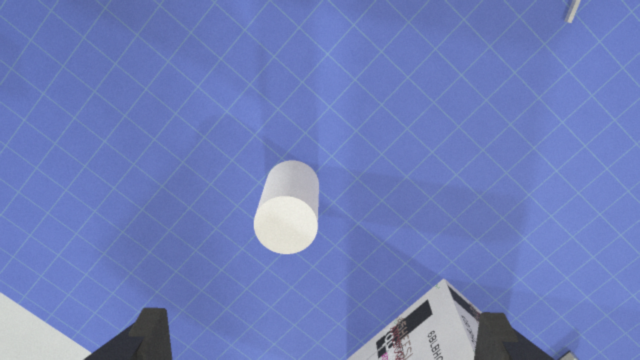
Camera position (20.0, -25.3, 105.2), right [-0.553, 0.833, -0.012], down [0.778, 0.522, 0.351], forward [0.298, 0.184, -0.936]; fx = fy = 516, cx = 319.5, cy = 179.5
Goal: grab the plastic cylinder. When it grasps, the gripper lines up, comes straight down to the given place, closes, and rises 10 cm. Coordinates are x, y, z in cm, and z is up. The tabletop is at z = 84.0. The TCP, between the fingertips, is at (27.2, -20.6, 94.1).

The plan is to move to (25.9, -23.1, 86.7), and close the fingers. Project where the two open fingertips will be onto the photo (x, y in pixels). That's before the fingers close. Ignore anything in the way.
(184, 157) and (393, 160)

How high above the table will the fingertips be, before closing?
2.7 cm

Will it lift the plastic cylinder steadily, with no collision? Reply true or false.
false

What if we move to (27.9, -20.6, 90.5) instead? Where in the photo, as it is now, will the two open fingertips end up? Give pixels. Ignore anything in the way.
(191, 282) and (431, 285)

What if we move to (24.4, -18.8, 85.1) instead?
(303, 173) and (494, 175)
